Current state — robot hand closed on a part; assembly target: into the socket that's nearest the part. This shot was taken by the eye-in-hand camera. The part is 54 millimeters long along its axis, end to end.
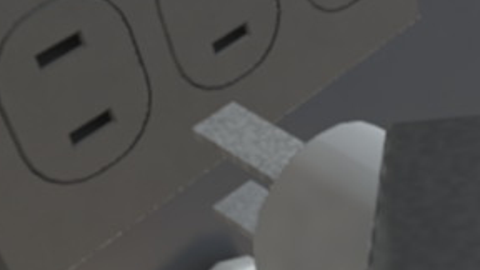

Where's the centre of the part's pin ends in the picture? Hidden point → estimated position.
[221, 158]
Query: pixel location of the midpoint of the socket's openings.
[77, 90]
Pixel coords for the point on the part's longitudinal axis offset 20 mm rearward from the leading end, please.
[336, 230]
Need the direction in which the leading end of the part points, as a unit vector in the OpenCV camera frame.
[-0.77, -0.41, 0.49]
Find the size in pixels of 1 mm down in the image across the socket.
7.4
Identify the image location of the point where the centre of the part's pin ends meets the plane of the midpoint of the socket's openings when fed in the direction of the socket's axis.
[81, 95]
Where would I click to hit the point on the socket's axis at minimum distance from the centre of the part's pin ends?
[217, 153]
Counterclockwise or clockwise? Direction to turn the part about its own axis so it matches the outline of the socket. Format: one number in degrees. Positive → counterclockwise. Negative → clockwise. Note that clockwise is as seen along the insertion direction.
0.0
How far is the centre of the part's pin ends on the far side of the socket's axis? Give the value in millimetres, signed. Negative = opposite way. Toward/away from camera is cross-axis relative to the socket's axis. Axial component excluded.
1
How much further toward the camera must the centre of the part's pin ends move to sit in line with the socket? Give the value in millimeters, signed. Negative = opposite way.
1
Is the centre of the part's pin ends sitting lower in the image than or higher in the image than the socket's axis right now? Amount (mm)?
0 mm
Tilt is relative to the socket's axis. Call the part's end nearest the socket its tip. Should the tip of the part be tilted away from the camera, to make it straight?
Yes
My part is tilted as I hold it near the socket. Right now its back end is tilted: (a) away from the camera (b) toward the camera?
a
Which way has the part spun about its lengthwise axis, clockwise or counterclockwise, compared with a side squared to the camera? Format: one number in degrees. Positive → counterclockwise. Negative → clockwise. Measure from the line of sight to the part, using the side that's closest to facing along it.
-32.4
